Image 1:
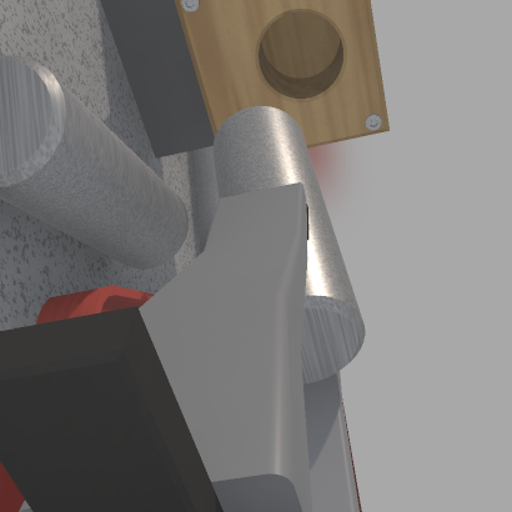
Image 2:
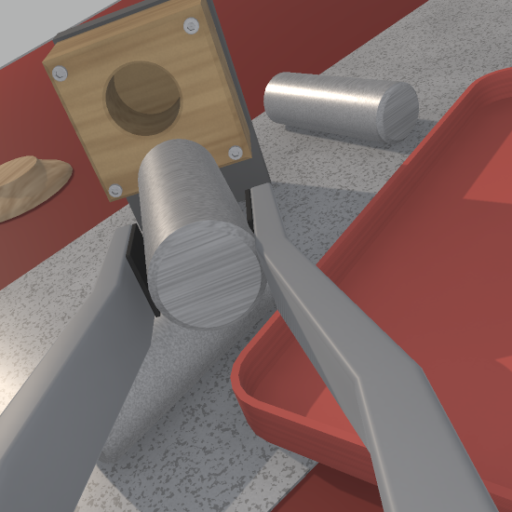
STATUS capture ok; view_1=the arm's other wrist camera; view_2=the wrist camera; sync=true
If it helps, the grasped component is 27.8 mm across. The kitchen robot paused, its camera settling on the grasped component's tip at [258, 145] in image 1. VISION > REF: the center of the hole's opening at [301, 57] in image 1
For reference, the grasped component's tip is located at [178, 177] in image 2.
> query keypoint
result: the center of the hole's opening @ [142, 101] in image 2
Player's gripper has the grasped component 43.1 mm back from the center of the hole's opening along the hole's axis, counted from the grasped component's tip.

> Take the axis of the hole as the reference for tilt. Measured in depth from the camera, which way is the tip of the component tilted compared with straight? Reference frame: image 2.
Away from the camera
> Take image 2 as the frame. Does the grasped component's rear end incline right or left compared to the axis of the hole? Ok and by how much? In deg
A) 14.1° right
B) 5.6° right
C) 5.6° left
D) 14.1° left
B
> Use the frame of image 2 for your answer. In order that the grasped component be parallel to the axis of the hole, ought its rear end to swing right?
No
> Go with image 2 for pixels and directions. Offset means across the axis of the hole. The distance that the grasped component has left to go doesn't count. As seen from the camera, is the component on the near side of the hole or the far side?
far
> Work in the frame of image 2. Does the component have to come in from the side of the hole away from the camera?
Yes
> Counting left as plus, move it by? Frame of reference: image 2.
18.0 mm
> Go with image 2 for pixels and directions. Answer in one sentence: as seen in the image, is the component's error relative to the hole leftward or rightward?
Its error is rightward.
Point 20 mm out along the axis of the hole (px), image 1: [301, 74]
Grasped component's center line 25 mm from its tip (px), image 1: [268, 191]
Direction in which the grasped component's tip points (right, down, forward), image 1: [-0.14, -0.68, 0.72]
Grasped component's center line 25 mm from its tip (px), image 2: [184, 199]
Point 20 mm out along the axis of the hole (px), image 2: [137, 120]
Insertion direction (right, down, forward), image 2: [0.02, -0.57, 0.82]
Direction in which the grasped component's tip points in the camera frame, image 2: [-0.12, -0.41, 0.91]
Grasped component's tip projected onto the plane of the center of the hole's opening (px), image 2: [183, 129]
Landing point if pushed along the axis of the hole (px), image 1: [263, 99]
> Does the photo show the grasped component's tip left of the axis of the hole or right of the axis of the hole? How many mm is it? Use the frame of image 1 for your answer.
12.4 mm left
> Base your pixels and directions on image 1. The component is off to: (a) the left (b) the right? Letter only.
a
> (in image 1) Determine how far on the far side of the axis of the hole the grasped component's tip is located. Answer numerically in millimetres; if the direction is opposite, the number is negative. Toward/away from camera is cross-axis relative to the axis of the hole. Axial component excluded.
+15.2
